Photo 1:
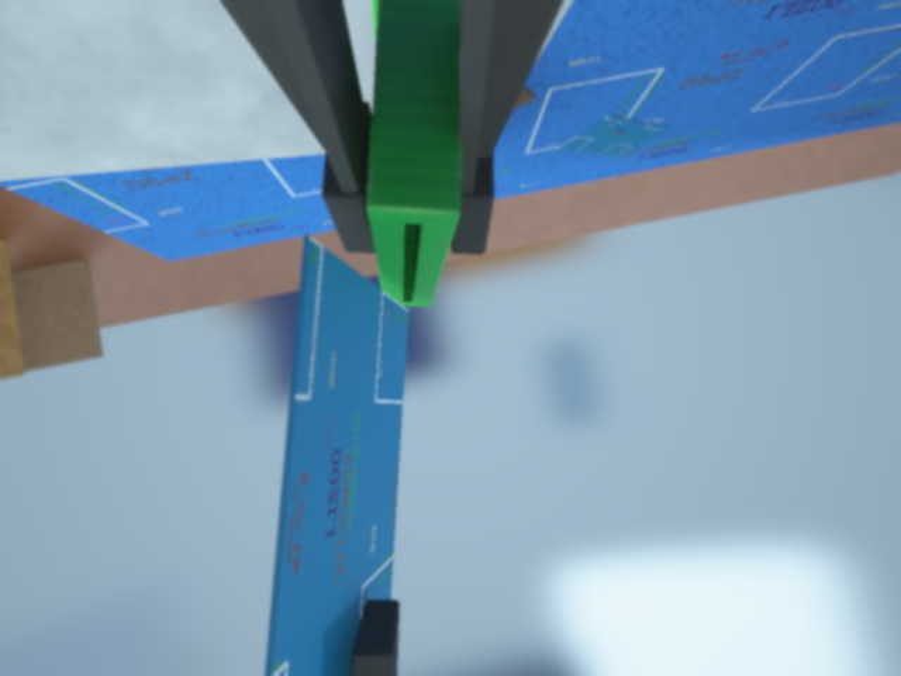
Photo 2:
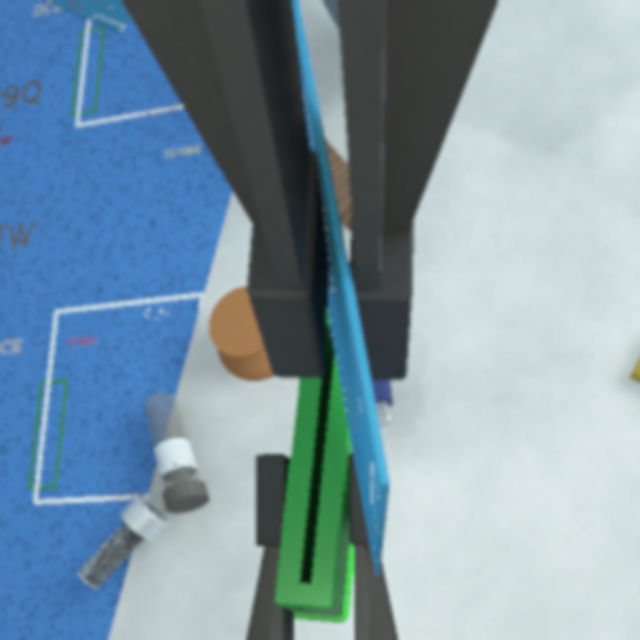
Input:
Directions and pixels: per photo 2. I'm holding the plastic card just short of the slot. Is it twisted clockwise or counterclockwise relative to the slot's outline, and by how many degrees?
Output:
Counterclockwise, 15 degrees.
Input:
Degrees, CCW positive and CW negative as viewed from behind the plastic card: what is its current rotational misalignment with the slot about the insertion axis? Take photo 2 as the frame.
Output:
15°
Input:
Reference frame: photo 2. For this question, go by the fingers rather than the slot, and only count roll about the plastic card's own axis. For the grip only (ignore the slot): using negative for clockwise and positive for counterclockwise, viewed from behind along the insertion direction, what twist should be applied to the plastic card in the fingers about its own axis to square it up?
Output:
-12°
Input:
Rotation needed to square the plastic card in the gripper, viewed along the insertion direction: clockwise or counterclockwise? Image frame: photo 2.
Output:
Clockwise
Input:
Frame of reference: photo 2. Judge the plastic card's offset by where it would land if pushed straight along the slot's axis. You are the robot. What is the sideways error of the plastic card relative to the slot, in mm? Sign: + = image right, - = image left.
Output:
+7 mm
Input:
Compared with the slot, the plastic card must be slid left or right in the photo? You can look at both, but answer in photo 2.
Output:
Left
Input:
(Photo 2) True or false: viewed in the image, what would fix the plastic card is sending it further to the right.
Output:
False
